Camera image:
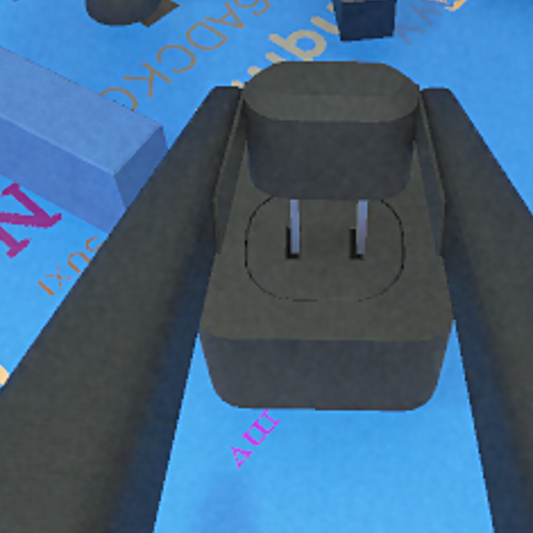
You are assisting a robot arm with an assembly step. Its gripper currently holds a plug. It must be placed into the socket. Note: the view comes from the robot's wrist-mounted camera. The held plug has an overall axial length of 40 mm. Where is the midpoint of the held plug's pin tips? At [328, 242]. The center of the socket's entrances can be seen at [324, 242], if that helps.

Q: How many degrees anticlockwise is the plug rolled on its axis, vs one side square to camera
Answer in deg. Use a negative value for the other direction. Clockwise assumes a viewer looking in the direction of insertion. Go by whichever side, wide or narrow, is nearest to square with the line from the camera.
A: 0

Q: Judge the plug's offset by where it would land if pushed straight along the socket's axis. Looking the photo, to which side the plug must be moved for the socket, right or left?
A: Left

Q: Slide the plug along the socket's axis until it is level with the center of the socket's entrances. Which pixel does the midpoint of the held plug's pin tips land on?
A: [328, 249]

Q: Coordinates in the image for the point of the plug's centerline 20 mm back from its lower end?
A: [329, 168]

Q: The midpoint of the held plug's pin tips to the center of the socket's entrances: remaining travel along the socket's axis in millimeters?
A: 2 mm

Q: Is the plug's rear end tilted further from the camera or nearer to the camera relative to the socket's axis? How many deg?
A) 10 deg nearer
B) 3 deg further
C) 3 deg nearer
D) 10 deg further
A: D

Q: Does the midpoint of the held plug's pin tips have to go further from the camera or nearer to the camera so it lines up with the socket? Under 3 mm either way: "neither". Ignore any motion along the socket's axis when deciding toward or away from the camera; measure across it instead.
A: neither
